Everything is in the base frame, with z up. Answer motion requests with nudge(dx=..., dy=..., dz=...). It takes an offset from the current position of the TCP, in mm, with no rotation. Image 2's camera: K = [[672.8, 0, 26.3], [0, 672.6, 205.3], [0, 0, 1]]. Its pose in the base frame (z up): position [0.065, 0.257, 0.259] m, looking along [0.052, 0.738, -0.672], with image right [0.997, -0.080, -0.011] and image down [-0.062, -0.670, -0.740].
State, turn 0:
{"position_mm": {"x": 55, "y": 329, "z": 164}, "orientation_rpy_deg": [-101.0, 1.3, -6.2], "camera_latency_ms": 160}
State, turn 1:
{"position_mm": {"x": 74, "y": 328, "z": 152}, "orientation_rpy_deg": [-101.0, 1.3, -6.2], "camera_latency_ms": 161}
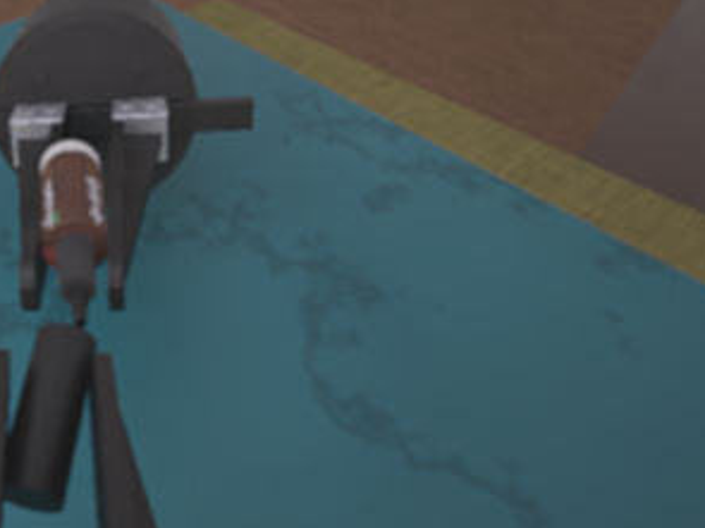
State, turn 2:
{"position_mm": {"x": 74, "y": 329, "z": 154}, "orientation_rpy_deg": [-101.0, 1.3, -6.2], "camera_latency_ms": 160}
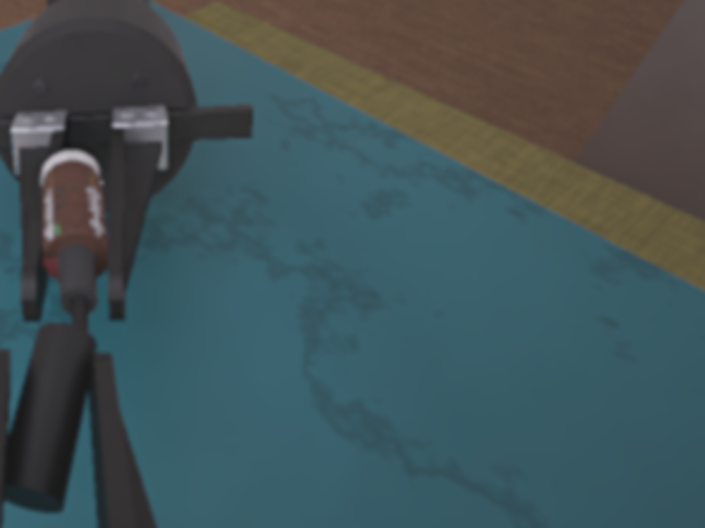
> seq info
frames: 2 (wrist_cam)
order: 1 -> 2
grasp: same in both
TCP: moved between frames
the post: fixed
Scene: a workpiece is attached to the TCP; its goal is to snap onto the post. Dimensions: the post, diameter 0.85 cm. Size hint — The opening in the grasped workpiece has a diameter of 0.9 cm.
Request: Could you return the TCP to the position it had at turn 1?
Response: nudge(dx=0, dy=-1, dz=-2)
